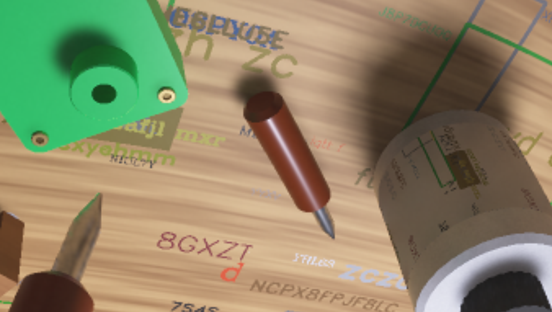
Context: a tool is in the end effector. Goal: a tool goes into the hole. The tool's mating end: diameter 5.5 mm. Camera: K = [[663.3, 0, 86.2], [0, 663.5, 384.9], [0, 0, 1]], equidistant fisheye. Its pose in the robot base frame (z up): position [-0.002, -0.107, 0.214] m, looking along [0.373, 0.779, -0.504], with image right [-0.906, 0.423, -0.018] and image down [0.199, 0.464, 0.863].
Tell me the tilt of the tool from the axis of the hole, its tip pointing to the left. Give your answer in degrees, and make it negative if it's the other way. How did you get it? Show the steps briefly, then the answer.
Tip at (100, 194)
20 mm back along its center line: (64, 278)
If it were straight, that would be at (99, 275)
The difference has a component of 35.3 px to the left
At about 5.91 px/mm, that's 35.3 / 5.91 = 6.0 mm
Its back end leans asin(6.0 / 20) = 17° that way, so its tip points to the right
So: -17
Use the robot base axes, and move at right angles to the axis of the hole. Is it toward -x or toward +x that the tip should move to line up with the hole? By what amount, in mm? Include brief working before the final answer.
Move to the right ≈ 0.8 mm, along [-0.91, 0.41, 0.00]
Move away from the viewer ≈ 8.6 mm, along [0.41, 0.91, 0.00]
x: 0.8 × -0.91 + 8.6 × 0.41 = 2.8 mm
So: 2.8 mm +x
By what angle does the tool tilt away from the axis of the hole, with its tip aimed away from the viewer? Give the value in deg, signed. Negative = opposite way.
-6
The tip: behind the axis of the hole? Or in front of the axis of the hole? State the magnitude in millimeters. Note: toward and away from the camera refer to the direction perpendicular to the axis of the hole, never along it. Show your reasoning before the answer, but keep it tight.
Tip at (100, 194), hole at (104, 94)
Gap along the axis ≈ 45.7 mm
Pushed straight in, it lands at (100, 65)
Its miss has a component of 29.0 px toward the viewer
Scale that way ≈ 3.39 px/mm
Offset = 29.0 / 3.39 = 8.6 mm
So: 8.6 mm in front
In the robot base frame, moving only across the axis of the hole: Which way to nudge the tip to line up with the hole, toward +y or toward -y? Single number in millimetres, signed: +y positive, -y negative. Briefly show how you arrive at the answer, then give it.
Move to the right ≈ 0.8 mm, along [-0.91, 0.41, 0.00]
Move away from the viewer ≈ 8.6 mm, along [0.41, 0.91, 0.00]
y: 0.8 × 0.41 + 8.6 × 0.91 = 8.2 mm
So: 8.2
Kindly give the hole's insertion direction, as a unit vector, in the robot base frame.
[0.00, 0.00, -1.00]
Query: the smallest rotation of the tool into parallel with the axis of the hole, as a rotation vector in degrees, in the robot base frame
[-2, -18, 0]
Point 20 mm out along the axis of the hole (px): (104, 144)
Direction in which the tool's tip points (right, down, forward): [0.31, -0.87, 0.38]
